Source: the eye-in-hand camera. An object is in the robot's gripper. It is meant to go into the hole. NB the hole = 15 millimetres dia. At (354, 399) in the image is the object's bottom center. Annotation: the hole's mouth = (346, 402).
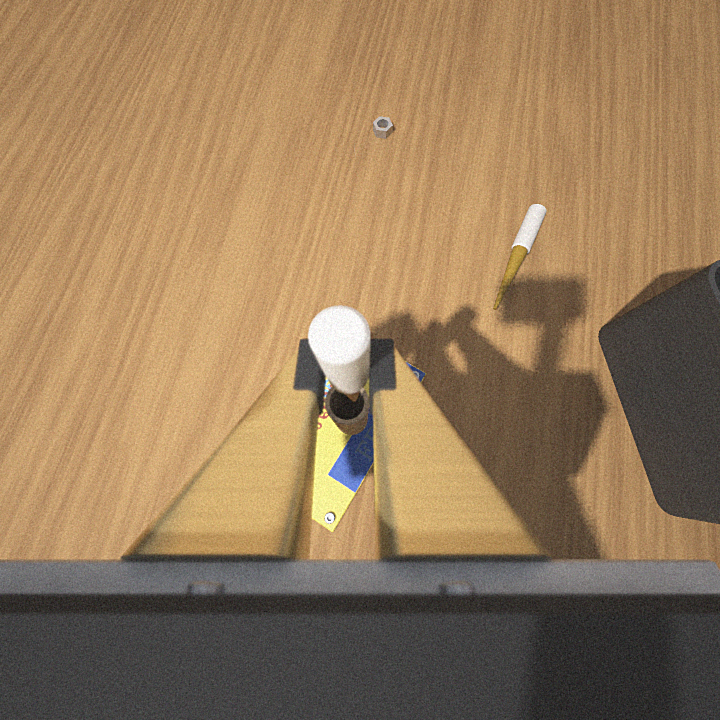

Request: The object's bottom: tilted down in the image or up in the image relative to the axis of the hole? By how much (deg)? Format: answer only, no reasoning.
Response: Up, 1°
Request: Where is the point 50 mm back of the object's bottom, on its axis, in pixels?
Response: (347, 370)
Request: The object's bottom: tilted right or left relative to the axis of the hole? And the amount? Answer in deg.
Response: Right, 1°
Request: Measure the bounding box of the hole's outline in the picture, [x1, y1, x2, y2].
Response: [329, 385, 364, 419]
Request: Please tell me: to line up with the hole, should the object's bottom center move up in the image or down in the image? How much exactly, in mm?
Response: Up, 0.2 mm
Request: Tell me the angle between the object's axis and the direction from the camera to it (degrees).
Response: 9°
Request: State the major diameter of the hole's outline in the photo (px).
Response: 35 px
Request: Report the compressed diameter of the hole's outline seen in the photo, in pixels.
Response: 34 px
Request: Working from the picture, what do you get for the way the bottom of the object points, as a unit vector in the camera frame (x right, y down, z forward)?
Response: [0.01, 0.26, 0.97]
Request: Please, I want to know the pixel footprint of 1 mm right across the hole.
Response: 2.3
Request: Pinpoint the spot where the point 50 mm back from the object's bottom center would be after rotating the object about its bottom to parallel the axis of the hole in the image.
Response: (349, 369)
